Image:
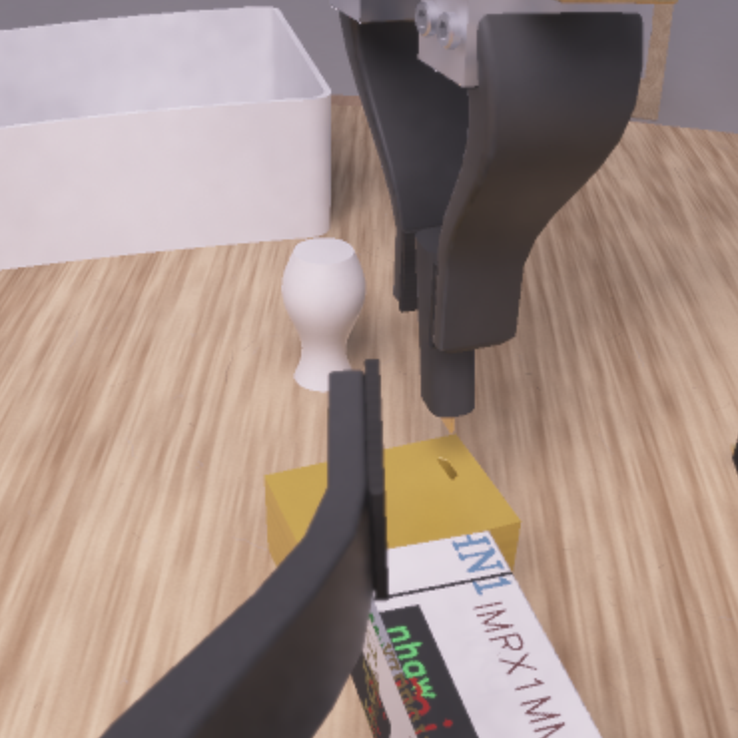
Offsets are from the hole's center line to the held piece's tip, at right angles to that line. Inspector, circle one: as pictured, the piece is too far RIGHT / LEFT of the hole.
Left
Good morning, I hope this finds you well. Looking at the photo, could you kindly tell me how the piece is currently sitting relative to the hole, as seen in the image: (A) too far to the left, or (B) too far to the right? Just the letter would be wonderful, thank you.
A
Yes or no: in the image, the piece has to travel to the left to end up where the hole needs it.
No
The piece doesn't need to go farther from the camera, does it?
No, it doesn't.
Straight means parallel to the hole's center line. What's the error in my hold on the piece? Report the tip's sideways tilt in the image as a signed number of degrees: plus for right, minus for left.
5°
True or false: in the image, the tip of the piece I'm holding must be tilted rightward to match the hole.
False
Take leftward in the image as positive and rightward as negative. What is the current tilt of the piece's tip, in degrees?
-5°
